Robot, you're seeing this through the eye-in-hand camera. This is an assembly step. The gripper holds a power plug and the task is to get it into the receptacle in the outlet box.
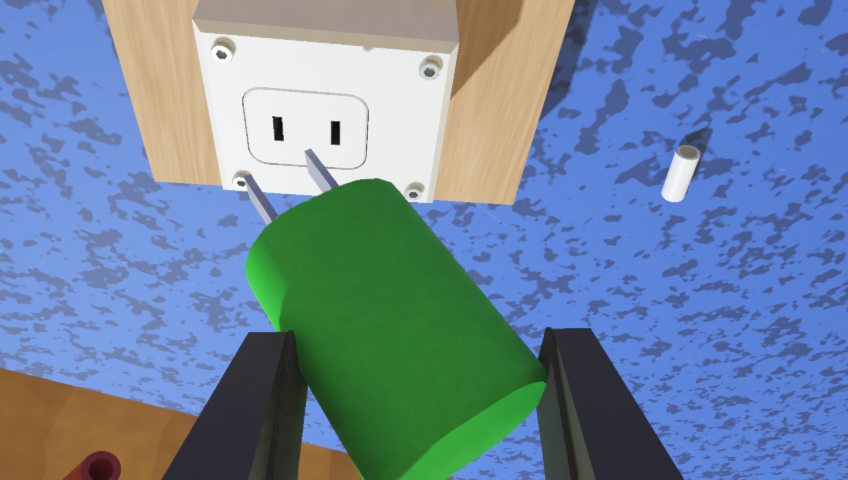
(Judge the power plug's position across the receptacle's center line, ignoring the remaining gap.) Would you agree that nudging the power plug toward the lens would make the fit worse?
Yes

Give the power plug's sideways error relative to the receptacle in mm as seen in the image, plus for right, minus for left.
-4.0 mm

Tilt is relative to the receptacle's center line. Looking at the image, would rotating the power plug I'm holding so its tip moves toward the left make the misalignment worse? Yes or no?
Yes

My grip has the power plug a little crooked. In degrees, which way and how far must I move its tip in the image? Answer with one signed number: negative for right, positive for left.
-33°

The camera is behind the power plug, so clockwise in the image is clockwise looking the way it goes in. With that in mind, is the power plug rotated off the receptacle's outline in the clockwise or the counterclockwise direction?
It's rotated off in the counterclockwise direction.

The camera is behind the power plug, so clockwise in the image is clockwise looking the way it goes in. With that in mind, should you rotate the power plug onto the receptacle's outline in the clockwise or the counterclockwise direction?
Rotate it in the clockwise direction.

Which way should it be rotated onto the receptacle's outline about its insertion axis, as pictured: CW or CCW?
CW
